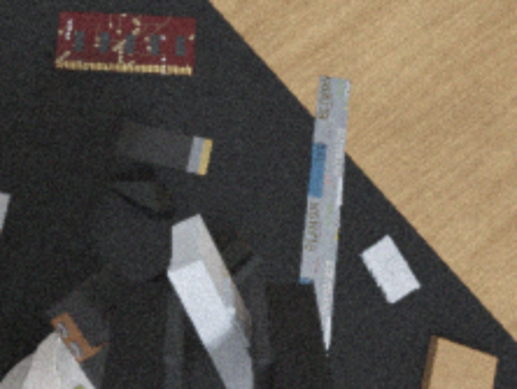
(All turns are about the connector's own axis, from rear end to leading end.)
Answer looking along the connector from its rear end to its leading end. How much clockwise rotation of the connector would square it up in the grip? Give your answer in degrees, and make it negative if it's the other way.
25
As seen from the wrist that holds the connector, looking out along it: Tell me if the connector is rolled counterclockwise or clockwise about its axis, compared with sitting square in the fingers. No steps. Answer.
Counterclockwise
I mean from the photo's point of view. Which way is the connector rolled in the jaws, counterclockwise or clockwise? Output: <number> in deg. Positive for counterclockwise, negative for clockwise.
25
